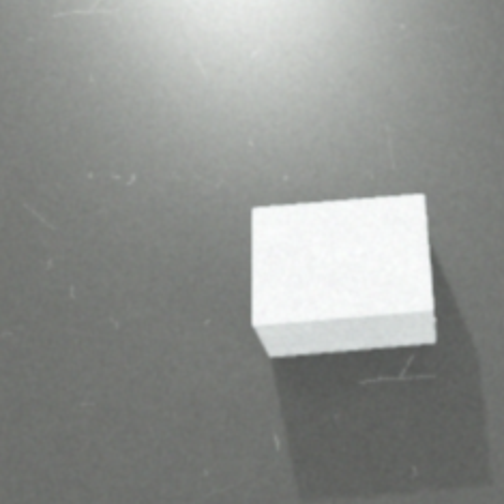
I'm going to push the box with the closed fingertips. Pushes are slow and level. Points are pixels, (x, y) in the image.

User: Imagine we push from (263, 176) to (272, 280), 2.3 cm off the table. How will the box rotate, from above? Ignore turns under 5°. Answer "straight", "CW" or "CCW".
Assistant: CCW
